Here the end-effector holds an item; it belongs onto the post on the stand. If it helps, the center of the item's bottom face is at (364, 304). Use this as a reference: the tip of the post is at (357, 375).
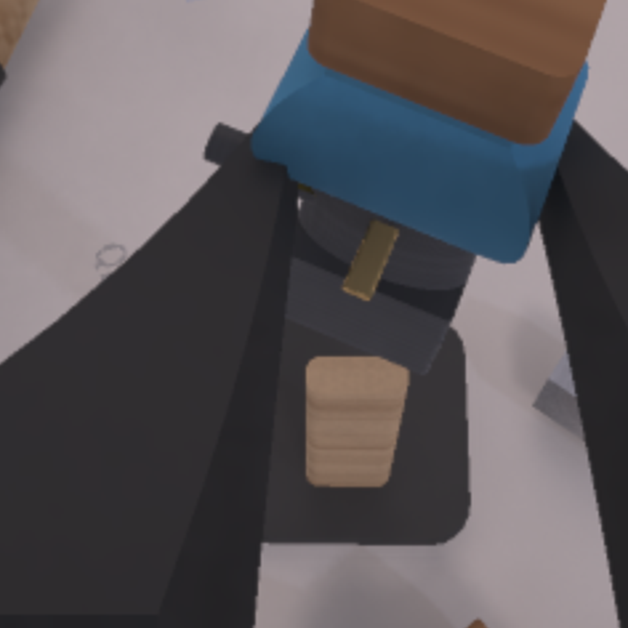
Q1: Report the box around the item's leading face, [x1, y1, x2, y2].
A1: [270, 235, 456, 377]
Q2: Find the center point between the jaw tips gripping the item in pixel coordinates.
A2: (416, 152)
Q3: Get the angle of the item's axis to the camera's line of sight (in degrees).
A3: 22.2°
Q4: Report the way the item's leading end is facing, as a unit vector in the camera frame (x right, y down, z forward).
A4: [-0.12, 0.53, 0.84]
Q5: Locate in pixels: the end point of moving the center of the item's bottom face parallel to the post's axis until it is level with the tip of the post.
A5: (357, 374)
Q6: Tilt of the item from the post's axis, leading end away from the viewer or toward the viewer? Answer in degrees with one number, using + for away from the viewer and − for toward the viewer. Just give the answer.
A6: -0.8
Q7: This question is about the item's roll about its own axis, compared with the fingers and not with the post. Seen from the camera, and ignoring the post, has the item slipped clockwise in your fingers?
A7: Yes
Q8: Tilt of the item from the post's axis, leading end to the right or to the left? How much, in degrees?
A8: left, 4.3°
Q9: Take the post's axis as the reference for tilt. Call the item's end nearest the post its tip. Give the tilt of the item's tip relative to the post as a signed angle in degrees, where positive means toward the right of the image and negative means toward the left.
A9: -4.3°
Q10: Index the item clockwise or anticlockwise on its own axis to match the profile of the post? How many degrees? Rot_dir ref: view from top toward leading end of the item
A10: anticlockwise, 21.3°
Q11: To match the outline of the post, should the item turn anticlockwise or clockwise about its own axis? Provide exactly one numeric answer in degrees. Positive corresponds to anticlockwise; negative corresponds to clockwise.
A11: 21.3
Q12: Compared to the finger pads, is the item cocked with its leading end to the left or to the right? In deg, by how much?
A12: left, 7.0°
